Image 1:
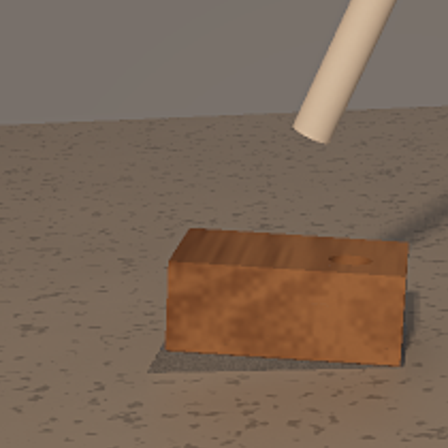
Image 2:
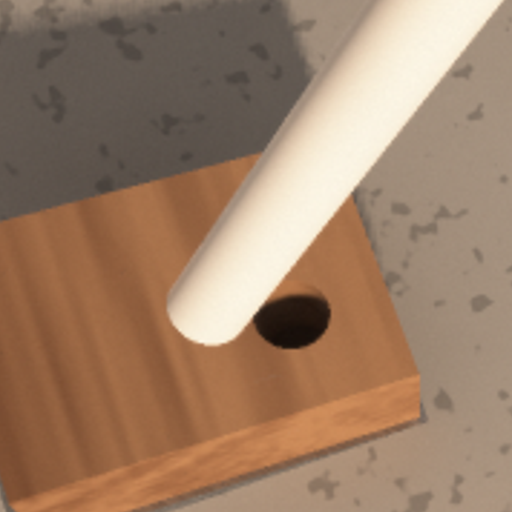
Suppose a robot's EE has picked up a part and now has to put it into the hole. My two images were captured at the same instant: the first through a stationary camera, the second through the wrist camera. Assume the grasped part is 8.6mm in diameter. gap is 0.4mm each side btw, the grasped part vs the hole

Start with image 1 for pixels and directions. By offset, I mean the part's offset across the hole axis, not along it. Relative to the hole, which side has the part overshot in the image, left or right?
Left
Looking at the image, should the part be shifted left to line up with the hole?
No
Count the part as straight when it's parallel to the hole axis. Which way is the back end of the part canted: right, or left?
It's canted right.
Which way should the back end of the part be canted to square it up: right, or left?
It should be canted left.
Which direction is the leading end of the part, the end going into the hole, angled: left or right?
left
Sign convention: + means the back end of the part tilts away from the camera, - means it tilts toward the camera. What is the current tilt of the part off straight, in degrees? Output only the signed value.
-4
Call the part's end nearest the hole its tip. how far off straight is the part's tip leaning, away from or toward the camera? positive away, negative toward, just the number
+4°
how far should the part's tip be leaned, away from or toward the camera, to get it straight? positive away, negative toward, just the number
-4°
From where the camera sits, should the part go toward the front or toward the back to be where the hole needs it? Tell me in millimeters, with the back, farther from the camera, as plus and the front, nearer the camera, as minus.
+6.3 mm
